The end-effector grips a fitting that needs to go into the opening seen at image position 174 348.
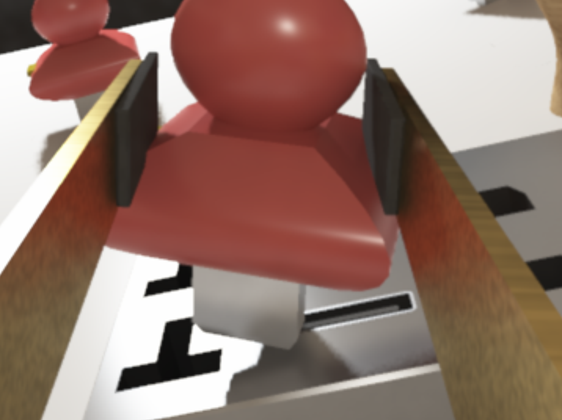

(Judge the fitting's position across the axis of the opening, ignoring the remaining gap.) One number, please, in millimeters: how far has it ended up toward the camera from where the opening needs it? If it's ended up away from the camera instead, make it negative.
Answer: +4 mm
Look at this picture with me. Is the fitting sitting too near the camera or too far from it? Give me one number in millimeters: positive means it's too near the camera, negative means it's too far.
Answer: +4 mm
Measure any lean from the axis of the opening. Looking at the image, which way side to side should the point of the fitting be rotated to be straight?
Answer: Right
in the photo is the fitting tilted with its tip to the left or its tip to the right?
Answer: left
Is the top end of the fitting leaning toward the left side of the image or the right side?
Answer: Right side
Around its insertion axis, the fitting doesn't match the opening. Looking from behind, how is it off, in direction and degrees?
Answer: Clockwise by 14.0°
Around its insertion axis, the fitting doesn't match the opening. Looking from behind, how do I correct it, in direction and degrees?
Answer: Counter-clockwise by 14.0°
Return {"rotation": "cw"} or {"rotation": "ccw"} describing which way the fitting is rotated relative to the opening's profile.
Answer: {"rotation": "cw"}
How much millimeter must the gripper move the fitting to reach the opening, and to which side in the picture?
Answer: 16 mm to the left
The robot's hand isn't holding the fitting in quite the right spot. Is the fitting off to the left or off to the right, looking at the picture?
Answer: It's off to the right.
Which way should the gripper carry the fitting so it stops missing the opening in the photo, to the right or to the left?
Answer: It should carry it to the left.
